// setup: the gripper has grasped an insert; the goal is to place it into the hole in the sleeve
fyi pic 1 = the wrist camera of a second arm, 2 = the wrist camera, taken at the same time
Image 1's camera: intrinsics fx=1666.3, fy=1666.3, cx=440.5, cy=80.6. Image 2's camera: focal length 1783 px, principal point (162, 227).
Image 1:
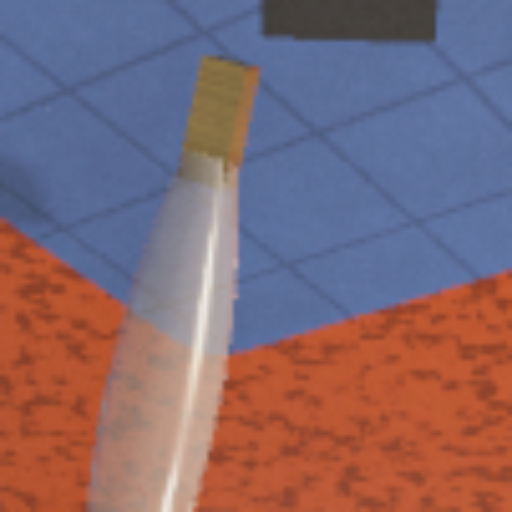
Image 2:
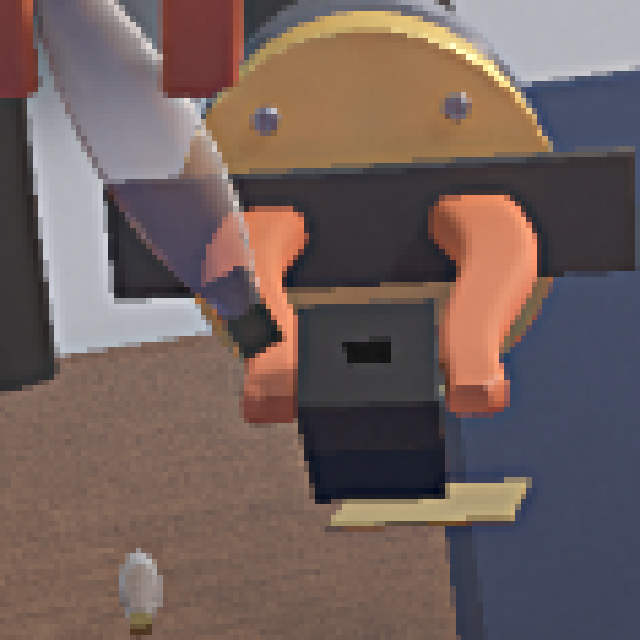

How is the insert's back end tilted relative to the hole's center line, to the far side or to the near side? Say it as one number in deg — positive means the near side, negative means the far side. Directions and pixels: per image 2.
-2
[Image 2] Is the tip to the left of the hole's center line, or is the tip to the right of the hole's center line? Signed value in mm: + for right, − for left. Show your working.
Tip at (261, 341), hole at (366, 352)
Gap along the axis ≈ 3.2 mm
Pushed straight in, it lands at (264, 356)
Its miss has a component of 100.3 px left
Scale that way ≈ 8.63 px/mm
Offset = 100.3 / 8.63 = 11.6 mm
So: -11.6
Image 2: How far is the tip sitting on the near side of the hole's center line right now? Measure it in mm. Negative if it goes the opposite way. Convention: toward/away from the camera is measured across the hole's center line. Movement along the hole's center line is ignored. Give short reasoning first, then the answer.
Image 2: tip at (261, 341), hole at (366, 352)
Image 1: tip at (231, 61), hole at (351, 33)
Let g be the gap along the axis, d the offset away from image 2's camera, and s the offset to the right in image 2
s ≈ -11.6 mm
In image 2 it looks 2.7 mm out along the axis: 0.52 g + 0.85 d + 0.05 s = 2.7
In image 1 it looks 3.1 mm out along the axis: 0.99 g + 0.11 d + 0.02 s = 3.1
Solving: g = 3.2 mm, d = 1.9 mm
So: -1.9
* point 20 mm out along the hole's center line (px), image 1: (345, 230)
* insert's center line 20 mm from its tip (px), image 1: (191, 253)
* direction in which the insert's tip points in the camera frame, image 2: [0.34, 0.56, 0.76]
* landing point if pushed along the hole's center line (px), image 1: (231, 29)
